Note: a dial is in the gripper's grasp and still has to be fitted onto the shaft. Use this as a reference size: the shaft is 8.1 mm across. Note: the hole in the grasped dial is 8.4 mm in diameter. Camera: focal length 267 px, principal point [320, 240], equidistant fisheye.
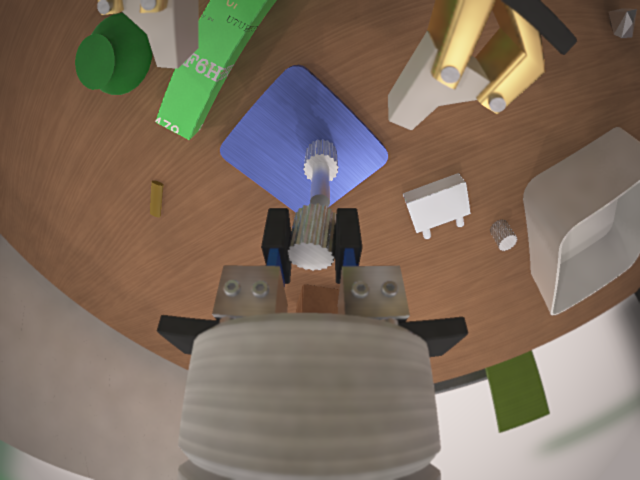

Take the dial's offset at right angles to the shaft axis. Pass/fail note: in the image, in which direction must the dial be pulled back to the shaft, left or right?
Right
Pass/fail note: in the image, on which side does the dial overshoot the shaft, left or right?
Left
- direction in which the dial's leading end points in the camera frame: [0.12, -0.78, 0.61]
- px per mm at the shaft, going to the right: 2.5
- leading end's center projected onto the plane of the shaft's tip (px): [316, 208]
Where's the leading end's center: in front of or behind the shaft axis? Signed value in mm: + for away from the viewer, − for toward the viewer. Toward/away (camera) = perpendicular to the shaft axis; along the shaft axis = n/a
3.0
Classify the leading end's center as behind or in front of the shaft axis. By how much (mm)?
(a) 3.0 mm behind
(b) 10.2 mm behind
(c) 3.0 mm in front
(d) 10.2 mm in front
a
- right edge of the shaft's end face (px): [330, 202]
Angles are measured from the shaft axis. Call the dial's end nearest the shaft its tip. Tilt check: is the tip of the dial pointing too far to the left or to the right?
right
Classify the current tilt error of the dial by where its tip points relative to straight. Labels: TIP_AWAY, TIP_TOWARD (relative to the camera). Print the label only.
TIP_TOWARD
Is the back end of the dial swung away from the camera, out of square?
Yes
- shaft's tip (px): [319, 202]
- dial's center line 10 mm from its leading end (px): [313, 239]
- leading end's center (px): [316, 219]
